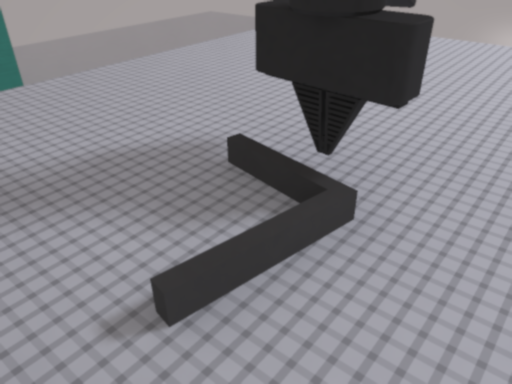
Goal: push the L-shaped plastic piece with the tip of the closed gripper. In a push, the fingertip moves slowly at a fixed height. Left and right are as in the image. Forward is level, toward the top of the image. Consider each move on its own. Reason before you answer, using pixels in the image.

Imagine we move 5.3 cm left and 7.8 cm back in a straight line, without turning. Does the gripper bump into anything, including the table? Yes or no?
Path of the gripper's tip: (324, 152) to (264, 202)
Height above the table: 1.1 cm to 1.1 cm
After 4.3 cm, a finger hits the L-shaped plastic piece at (286, 156).
Answer: Yes

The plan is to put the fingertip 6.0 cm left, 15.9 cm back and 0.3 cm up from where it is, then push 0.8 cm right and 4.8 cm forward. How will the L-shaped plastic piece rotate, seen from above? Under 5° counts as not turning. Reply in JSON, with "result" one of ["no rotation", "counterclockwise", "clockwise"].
Center of mass: (273, 207)
Path: (252, 280) to (265, 226)
Looking along the push, its line passes 0.1 cm left of the center of mass.
The fingertip meets that side 49° from head-on, so it slides along it, and the force ends up left of the center of mass.
That turns it clockwise.
Answer: {"result": "clockwise"}
